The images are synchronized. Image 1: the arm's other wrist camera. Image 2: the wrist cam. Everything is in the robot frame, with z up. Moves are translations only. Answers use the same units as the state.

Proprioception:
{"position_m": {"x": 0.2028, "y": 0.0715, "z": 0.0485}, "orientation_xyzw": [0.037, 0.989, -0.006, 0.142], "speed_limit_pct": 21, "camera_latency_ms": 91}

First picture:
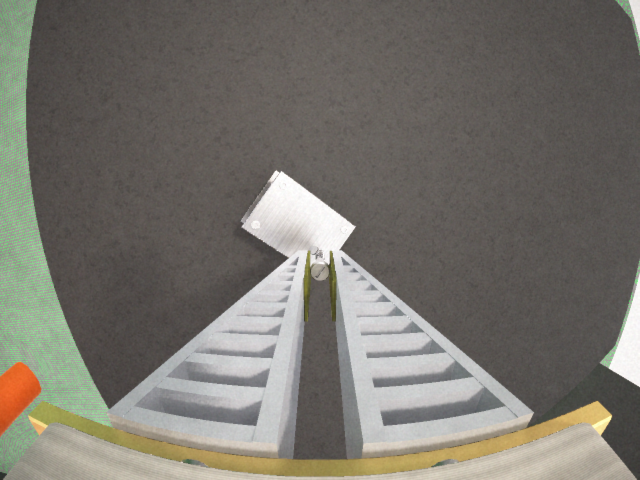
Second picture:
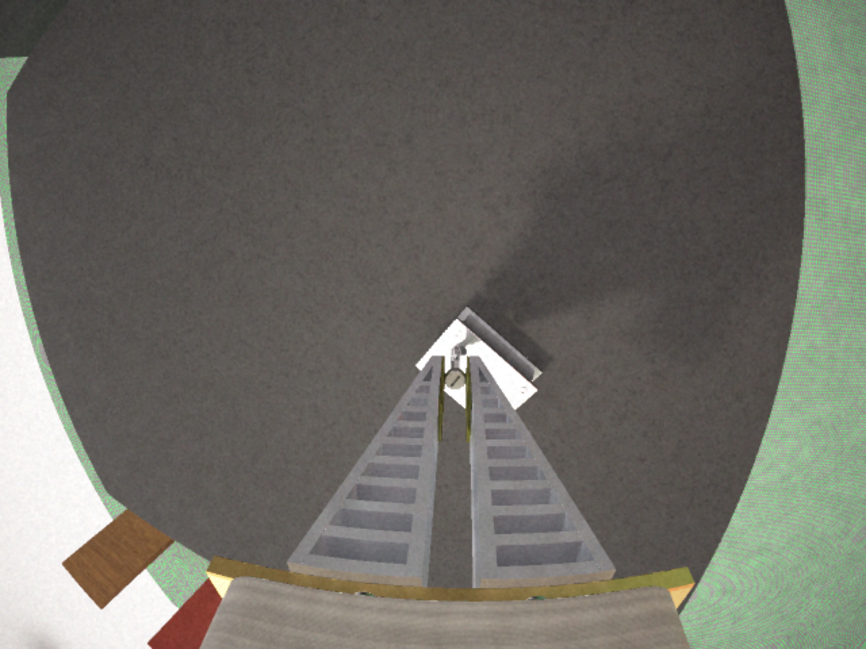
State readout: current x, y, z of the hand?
{"x": 0.2028, "y": 0.0715, "z": 0.0485}
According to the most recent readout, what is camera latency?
91 ms
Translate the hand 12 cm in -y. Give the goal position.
{"x": 0.2028, "y": -0.0485, "z": 0.0485}
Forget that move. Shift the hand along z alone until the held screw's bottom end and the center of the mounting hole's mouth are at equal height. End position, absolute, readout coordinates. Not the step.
{"x": 0.2028, "y": 0.0715, "z": 0.0466}
